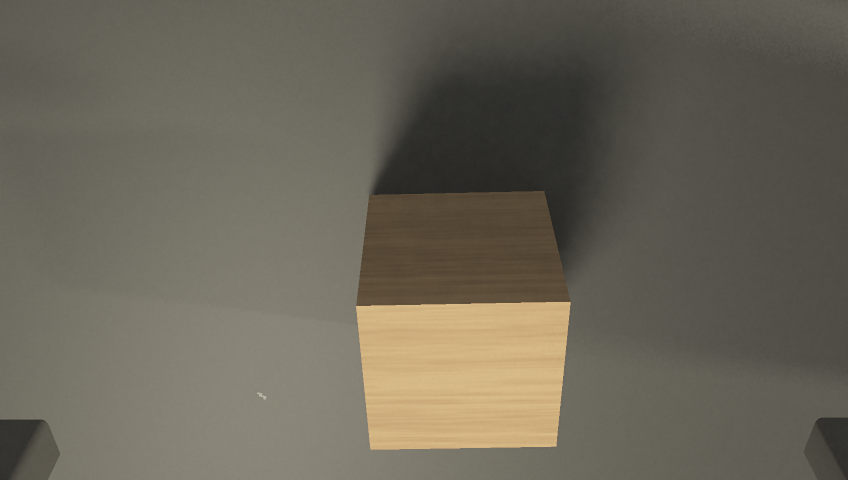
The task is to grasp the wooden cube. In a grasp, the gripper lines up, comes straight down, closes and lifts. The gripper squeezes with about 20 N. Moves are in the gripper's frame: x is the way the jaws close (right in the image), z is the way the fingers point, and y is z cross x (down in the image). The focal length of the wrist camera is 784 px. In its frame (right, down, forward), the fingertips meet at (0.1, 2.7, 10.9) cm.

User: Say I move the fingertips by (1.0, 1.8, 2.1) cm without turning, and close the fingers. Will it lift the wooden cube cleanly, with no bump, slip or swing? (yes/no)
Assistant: no
